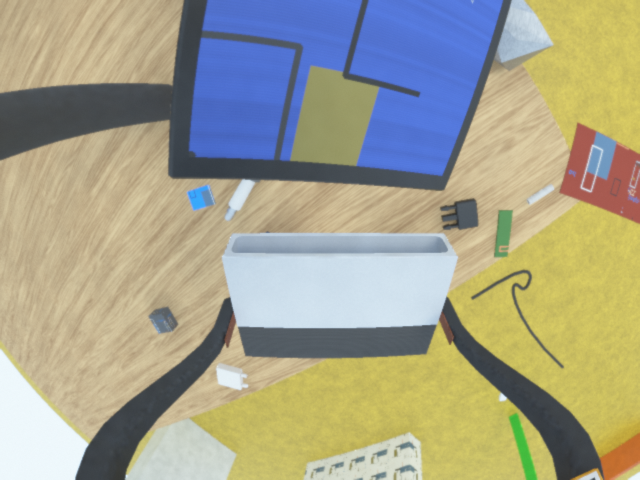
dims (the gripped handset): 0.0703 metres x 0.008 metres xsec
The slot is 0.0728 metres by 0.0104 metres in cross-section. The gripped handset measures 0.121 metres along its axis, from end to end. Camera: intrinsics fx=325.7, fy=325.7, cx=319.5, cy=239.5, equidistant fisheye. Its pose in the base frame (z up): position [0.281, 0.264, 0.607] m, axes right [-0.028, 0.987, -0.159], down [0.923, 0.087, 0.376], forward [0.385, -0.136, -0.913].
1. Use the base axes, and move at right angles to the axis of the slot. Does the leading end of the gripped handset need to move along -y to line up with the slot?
no
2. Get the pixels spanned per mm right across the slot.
3.0
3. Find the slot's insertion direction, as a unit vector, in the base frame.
[0.98, 0.00, -0.18]
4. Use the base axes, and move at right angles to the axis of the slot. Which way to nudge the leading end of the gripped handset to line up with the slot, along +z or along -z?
-z
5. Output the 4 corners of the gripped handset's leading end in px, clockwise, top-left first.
[173, 165], [428, 180], [441, 191], [171, 179]
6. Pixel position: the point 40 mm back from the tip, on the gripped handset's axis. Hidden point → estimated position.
[372, 4]
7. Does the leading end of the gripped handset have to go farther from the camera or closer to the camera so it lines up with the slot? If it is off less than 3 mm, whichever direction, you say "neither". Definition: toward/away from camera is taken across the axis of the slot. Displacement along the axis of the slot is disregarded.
farther
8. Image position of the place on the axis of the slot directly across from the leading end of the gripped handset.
[344, 152]
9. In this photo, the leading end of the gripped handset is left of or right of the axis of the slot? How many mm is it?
left, 5 mm
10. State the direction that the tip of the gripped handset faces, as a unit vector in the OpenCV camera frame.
[-0.22, 0.81, 0.55]
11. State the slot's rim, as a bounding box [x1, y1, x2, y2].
[229, 236, 450, 253]
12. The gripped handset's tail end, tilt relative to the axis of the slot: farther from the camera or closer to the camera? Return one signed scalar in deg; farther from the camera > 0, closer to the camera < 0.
-1.0
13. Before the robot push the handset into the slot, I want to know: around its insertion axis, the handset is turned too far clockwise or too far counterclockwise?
Too far counterclockwise
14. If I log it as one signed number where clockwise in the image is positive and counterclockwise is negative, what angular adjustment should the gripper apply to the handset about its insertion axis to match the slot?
20.9°
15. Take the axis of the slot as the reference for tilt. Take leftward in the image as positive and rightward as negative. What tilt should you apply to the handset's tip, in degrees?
-13.0°
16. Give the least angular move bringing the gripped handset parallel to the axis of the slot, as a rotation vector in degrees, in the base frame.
[2, 0, 13]
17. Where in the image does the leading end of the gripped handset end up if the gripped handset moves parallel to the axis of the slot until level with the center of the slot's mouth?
[325, 281]
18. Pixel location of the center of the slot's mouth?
[341, 244]
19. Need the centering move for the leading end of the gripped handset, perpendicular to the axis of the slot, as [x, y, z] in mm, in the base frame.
[-3.5, 2.4, -19.6]
